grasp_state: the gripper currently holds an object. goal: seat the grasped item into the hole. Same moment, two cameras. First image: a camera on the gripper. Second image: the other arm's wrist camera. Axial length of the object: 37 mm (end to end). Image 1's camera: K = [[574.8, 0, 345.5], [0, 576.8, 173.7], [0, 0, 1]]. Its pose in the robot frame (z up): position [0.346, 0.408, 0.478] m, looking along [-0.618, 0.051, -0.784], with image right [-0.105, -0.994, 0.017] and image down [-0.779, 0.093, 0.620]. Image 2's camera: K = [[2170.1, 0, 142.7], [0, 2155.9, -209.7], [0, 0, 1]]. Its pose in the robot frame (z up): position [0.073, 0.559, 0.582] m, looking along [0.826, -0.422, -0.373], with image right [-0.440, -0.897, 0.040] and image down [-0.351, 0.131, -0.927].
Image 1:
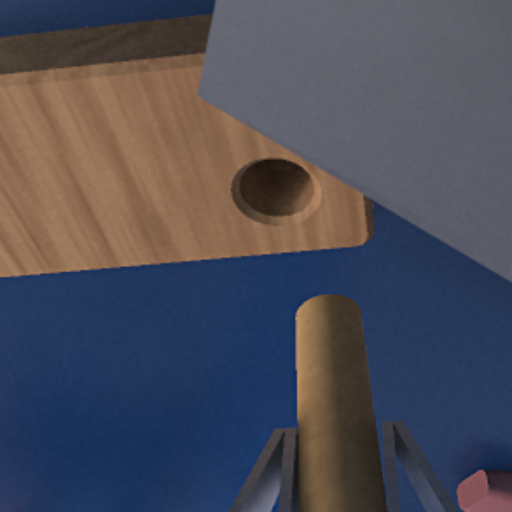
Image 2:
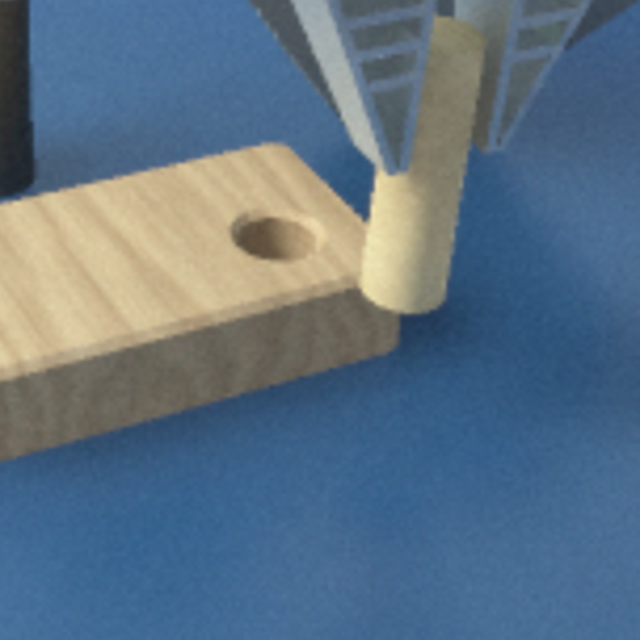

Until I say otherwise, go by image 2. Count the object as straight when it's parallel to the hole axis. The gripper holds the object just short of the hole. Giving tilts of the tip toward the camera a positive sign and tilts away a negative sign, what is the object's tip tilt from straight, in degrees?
+2.8°
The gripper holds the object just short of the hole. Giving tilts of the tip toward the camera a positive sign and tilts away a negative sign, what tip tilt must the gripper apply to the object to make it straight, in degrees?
-2.8°
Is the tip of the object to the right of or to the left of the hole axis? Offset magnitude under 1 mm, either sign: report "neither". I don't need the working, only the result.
right
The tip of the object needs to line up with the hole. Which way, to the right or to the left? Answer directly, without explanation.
left
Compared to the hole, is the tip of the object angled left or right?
Left.
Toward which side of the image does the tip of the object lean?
Left
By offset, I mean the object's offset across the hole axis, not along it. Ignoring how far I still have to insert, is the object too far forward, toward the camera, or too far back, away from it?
It's too far forward.
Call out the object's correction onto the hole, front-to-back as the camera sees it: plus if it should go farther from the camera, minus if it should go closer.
+17 mm
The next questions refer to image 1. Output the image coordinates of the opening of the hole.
(276, 193)
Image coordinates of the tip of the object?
(328, 316)
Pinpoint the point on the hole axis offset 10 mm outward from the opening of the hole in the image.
(270, 241)
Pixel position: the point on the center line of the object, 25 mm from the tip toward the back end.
(339, 467)
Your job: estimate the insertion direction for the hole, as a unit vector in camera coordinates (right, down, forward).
[-0.02, -0.62, 0.78]
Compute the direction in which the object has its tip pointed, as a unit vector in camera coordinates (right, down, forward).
[-0.08, -0.60, 0.79]
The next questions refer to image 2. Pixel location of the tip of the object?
(402, 289)
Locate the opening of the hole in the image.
(277, 234)
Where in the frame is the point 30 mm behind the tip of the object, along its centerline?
(434, 84)
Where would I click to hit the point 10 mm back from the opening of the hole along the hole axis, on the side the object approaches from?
(282, 172)
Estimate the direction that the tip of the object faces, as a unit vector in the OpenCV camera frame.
[-0.09, 0.94, 0.33]
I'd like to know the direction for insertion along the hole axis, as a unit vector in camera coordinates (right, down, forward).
[-0.04, 0.93, 0.37]
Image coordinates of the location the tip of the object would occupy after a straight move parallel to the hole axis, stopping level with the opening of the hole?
(399, 319)
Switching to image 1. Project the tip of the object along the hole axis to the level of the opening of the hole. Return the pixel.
(328, 294)
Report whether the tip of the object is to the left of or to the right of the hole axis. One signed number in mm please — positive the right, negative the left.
+9
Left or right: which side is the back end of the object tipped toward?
Right
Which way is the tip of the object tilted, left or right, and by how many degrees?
Left, 3.7 degrees
